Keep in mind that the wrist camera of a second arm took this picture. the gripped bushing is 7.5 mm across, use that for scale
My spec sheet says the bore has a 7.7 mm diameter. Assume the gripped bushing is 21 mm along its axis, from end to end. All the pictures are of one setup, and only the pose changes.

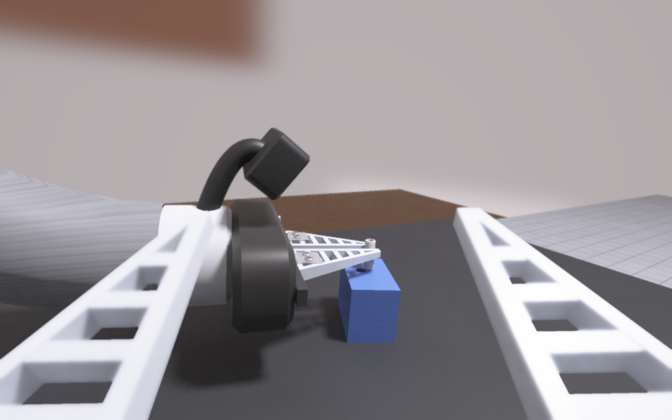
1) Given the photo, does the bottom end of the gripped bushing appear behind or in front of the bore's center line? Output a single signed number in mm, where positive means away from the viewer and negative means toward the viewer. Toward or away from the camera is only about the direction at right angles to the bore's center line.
1.9

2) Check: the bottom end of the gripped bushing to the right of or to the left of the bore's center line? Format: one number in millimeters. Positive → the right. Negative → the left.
5.2

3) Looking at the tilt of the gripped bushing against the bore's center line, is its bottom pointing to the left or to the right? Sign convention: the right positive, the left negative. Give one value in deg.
1.4

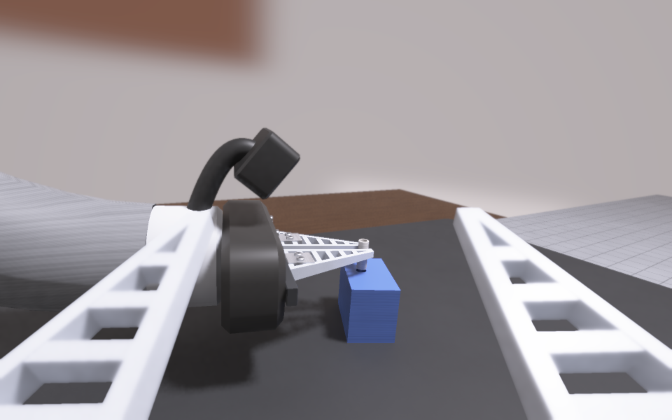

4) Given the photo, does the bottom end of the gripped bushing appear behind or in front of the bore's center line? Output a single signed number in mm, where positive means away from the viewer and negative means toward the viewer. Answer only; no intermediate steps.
0.0

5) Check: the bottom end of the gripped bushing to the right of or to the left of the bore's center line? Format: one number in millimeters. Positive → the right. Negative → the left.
0.0

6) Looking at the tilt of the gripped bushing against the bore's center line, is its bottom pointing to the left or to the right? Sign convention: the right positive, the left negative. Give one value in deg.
0.0

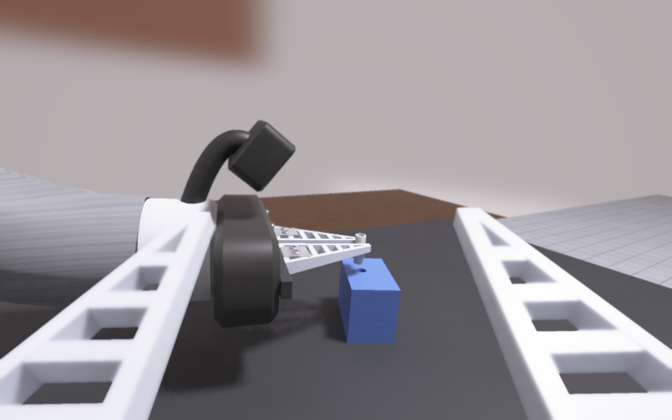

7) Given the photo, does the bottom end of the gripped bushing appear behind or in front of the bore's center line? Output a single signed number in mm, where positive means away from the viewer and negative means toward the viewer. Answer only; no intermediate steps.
-2.8

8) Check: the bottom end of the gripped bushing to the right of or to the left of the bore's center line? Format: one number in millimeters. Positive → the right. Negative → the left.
-2.4

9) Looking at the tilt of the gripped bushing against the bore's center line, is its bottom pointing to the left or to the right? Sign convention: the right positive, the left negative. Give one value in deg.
0.0
